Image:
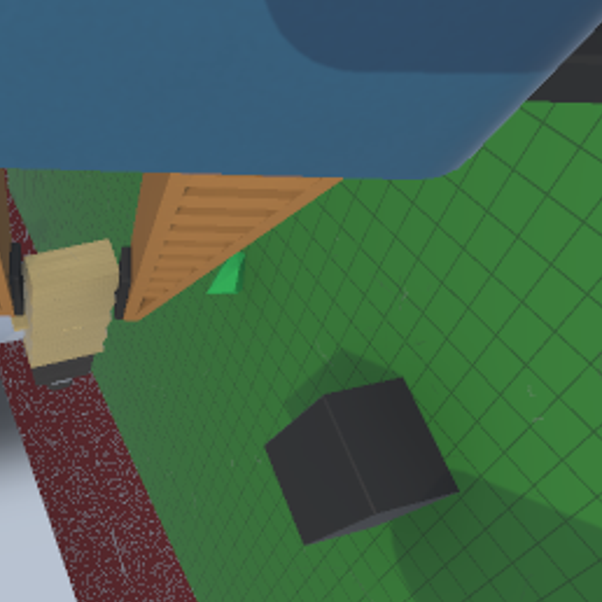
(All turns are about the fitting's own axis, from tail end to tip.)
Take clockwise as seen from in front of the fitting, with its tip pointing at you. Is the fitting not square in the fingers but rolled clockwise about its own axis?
yes
